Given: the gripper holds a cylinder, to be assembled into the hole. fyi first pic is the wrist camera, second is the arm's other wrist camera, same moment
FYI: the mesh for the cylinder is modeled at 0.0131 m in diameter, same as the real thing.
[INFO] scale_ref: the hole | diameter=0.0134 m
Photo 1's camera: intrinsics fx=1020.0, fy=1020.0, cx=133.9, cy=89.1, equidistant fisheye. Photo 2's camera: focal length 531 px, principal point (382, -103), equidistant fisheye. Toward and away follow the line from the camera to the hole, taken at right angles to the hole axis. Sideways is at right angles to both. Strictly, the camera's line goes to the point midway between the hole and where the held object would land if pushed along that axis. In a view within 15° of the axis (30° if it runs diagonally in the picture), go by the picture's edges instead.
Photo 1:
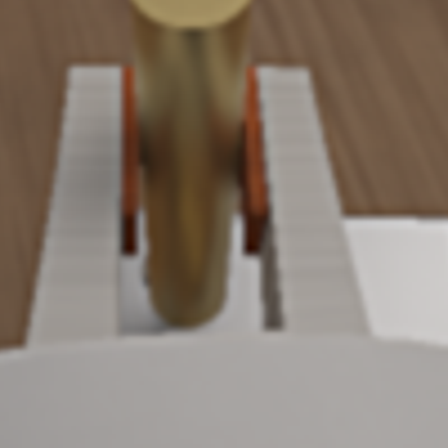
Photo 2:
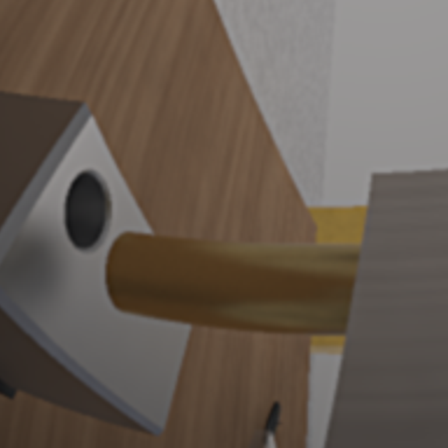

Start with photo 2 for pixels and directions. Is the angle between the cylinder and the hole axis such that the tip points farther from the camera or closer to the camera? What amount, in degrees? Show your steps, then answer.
If it were straight, the cylinder would be seen about 61° from end-on
It's seen about 59° from end-on
Its rear end leans 61 - 59 = 2° closer to the camera, so its tip points farther from the camera
So: 2° farther
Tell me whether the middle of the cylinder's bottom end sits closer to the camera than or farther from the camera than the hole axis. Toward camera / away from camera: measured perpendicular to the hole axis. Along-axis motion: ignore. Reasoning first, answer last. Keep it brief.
Photo 2: tip at (128, 272), hole at (89, 211)
Photo 1: tip at (187, 292), hole at (182, 270)
Let g be the gap along the axis, d the offset away from photo 2's camera, and s the offset downward in photo 2
s ≈ 8.7 mm
In photo 2 it looks 6.5 mm out along the axis: 0.83 g + 0.55 d - 0.03 s = 6.5
In photo 1 it looks 1.2 mm across the axis (right is positive): 0.82 d + 0.57 s = 1.2
Solving: g = 11.2 mm, d = -4.6 mm
So: Closer
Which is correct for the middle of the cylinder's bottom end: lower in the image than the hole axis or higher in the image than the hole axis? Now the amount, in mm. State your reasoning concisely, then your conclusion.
Tip at (128, 272), hole at (89, 211)
Gap along the axis ≈ 11.1 mm
Pushed straight in, it lands at (68, 259)
Its miss has a component of 51.1 px down in the image
Scale that way ≈ 5.85 px/mm
Offset = 51.1 / 5.85 = 8.7 mm
So: 8.7 mm lower
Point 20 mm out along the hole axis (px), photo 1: (187, 213)
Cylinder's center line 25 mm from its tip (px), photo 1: (189, 215)
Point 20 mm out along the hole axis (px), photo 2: (198, 227)
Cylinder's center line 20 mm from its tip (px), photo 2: (257, 287)
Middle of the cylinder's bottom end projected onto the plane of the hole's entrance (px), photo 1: (185, 320)
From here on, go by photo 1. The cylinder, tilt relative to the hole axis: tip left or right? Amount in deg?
2° right
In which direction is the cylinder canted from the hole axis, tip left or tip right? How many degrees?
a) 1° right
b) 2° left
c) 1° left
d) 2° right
d
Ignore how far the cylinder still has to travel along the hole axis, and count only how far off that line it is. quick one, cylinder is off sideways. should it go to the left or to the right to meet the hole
to the left
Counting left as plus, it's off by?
-1.3 mm
